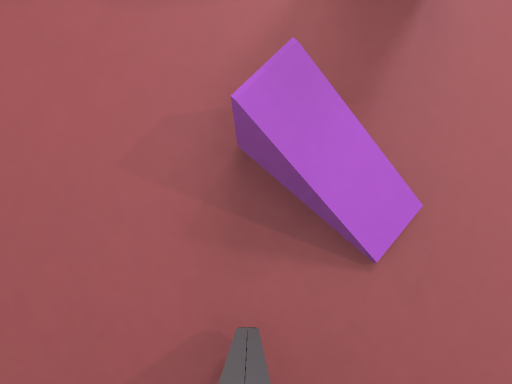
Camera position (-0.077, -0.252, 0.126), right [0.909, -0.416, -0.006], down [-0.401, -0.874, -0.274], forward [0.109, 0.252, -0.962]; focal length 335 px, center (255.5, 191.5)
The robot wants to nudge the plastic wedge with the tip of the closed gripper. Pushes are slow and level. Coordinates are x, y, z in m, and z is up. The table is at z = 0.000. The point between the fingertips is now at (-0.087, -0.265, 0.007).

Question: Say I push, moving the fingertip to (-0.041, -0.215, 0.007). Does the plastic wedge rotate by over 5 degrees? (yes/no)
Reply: no

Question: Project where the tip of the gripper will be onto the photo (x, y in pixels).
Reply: (303, 155)

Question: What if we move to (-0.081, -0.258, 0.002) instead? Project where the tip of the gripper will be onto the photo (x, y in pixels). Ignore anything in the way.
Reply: (253, 307)
